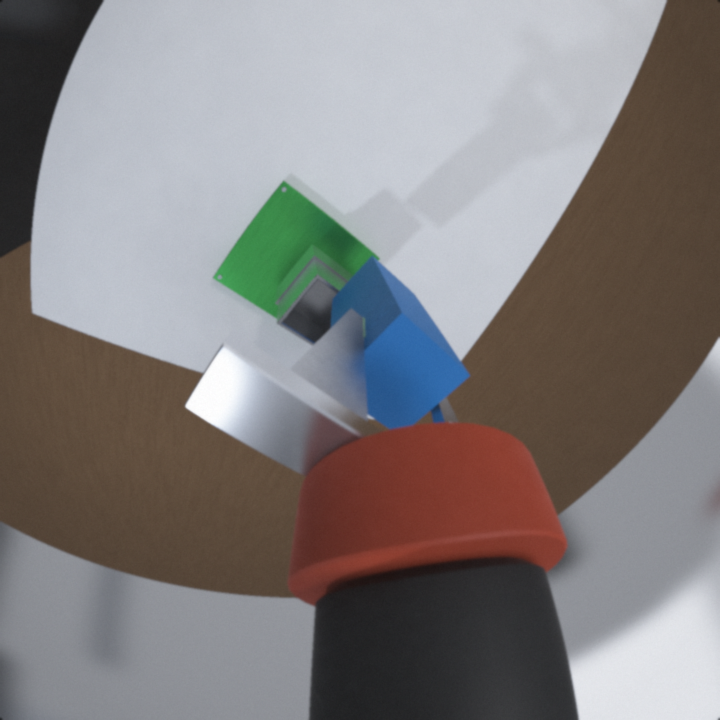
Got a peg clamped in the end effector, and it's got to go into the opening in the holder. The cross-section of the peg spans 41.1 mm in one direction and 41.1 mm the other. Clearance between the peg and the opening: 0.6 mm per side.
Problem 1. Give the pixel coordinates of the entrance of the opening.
[322, 317]
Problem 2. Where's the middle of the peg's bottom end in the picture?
[373, 296]
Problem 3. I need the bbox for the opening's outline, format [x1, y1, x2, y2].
[282, 280, 361, 350]
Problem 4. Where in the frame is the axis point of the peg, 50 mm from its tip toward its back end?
[382, 323]
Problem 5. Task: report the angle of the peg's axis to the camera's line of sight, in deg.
19 degrees
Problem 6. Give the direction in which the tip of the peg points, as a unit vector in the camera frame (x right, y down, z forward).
[-0.06, -0.49, 0.87]
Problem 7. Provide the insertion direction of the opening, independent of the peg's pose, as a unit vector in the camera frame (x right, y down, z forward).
[-0.18, -0.59, 0.79]
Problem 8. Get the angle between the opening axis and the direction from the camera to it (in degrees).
29 degrees
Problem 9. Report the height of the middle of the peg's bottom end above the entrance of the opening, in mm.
9.7 mm
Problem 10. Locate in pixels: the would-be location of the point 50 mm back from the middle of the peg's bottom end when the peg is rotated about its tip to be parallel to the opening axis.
[392, 332]
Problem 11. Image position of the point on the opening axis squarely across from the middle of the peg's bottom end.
[323, 323]
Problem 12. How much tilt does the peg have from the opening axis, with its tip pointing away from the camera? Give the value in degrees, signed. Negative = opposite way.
9
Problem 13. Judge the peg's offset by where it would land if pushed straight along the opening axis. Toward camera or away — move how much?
8.7 mm away from the camera.
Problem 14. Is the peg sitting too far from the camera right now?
No
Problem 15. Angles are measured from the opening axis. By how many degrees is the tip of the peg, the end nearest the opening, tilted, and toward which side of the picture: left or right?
5° to the right
